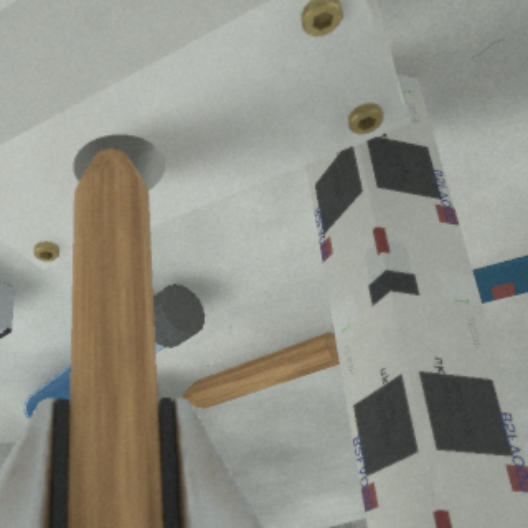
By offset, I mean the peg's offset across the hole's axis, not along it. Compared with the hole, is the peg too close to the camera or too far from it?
Too close

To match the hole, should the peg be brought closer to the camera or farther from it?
Farther

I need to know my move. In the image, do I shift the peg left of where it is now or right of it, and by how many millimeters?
Right of it, 1.4 mm

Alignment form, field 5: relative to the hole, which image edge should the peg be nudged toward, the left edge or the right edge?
Right edge

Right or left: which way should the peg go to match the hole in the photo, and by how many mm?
Right, 1.4 mm
